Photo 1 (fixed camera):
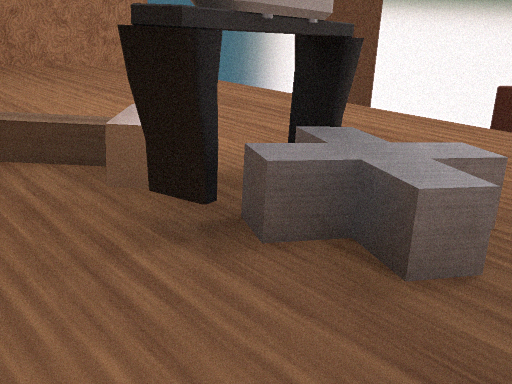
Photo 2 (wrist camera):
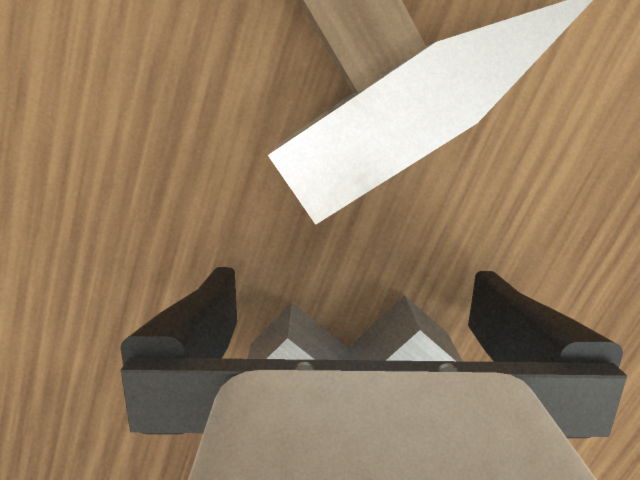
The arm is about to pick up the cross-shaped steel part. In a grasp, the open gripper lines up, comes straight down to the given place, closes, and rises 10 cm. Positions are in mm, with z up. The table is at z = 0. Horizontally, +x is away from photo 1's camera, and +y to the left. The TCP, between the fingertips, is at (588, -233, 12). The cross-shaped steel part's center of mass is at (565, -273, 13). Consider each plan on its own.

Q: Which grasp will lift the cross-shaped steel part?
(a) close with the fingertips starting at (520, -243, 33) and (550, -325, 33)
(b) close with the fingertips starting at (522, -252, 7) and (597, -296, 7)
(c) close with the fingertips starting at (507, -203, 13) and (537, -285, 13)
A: (b)

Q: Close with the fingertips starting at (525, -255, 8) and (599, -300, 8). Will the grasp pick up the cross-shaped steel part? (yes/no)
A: yes
